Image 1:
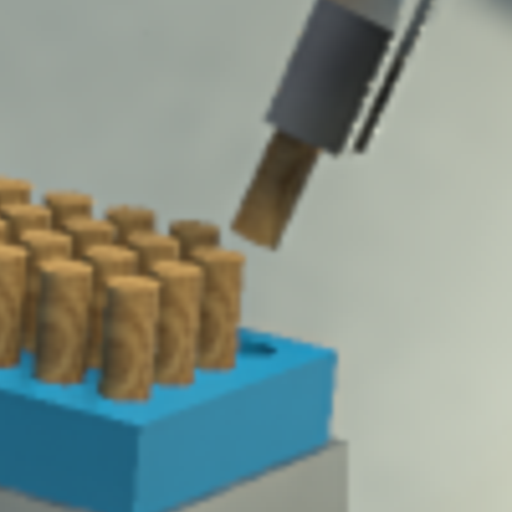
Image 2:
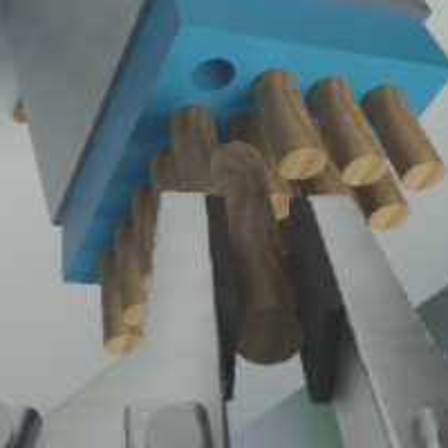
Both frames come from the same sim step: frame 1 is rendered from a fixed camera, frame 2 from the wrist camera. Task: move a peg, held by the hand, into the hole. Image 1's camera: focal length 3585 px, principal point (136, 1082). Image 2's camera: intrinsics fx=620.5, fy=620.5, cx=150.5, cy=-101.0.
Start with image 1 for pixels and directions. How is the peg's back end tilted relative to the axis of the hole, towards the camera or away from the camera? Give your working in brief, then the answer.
If it were straight, the peg would be seen about 76° from end-on
It's seen about 81° from end-on
Its back end leans 81 - 76 = 5° away from the camera, so its tip points towards the camera
Answer: Away

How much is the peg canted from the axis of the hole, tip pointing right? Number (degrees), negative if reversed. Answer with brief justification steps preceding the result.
Tip at (253, 238)
10 mm back along its center line: (279, 180)
If it were straight, that would be at (259, 176)
The difference has a component of 21.0 px right
At about 6.24 px/mm, that's 21.0 / 6.24 = 3.4 mm
Its back end leans asin(3.4 / 10) = 20° that way, so its tip points left
Answer: -20

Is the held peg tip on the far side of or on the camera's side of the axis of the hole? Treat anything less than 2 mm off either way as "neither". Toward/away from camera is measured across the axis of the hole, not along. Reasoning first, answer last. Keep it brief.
Image 1: tip at (253, 238), hole at (249, 348)
Image 2: tip at (236, 163), hole at (213, 75)
Let g be the gap along the axis, d the offset away from image 1's camera, and s the offset to the right in image 1
s ≈ -1.0 mm
In image 1 it looks 17.5 mm out along the axis: 0.96 g + 0.27 d = 17.5
In image 2 it looks -0.3 mm across the axis (right is positive): -1.0 d + 0.04 s = -0.3
Solving: g = 18.2 mm, d = 0.3 mm
Answer: neither
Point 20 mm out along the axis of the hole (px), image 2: (239, 170)
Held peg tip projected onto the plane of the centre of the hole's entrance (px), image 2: (212, 79)
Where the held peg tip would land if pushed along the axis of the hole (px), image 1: (243, 347)
